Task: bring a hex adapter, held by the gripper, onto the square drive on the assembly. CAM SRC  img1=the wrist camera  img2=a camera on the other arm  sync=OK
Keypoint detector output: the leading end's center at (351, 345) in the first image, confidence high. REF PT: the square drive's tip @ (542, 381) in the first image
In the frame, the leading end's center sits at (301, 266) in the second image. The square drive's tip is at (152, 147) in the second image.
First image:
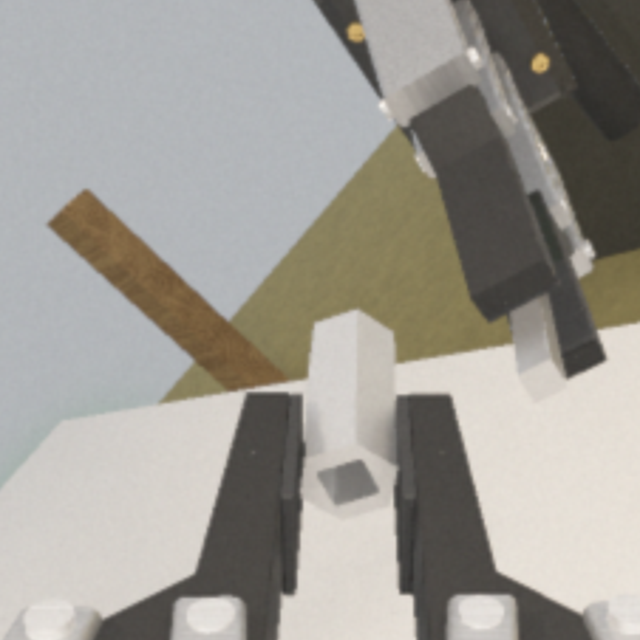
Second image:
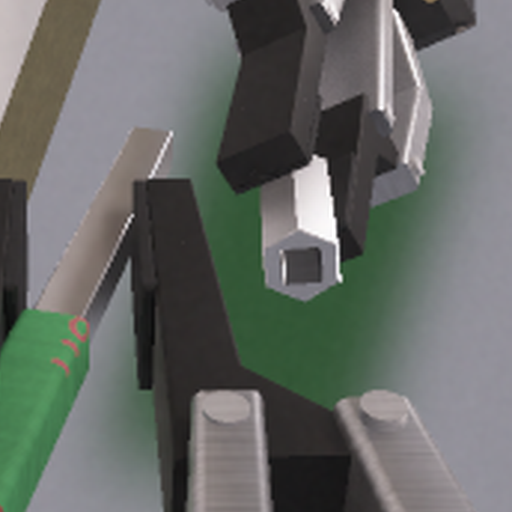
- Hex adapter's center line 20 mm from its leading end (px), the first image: (349, 426)
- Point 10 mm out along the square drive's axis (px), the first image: (548, 412)
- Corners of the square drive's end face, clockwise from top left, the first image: (517, 375), (551, 358), (568, 387), (534, 404)
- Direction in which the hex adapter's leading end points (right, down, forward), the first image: [-0.07, -0.62, 0.79]
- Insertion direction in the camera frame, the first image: [-0.02, -0.50, 0.87]
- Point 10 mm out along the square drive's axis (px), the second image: (165, 120)
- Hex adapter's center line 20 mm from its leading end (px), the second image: (296, 209)
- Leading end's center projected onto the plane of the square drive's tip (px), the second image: (296, 287)
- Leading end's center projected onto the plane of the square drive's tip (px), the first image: (354, 327)
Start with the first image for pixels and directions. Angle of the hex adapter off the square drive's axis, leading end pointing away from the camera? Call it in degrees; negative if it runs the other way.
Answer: -8
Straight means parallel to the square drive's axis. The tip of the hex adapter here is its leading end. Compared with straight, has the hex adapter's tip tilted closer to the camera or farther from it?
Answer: Closer to the camera.
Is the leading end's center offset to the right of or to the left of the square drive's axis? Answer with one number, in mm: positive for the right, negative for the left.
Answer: -30.7
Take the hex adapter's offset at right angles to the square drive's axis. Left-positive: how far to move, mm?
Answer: -30.7 mm
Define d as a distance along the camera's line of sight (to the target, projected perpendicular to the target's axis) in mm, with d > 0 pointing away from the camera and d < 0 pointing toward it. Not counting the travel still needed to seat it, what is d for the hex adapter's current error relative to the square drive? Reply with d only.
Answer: -10.9
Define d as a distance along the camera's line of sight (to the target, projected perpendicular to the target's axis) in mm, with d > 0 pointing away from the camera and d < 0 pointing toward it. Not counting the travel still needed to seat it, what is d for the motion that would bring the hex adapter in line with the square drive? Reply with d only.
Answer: 10.9
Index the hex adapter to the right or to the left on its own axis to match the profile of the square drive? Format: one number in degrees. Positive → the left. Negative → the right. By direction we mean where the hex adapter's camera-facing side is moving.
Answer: 10
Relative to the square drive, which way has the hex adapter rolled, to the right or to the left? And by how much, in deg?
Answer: Right, 10 degrees
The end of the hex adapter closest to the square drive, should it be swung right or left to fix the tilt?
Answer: It should be swung right.
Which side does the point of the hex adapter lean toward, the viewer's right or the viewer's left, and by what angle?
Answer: The viewer's left, 2°
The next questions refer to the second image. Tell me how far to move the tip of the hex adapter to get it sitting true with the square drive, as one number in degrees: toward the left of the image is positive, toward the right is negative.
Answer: 8°
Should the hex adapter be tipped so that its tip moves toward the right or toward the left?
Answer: Its tip should move toward the left.
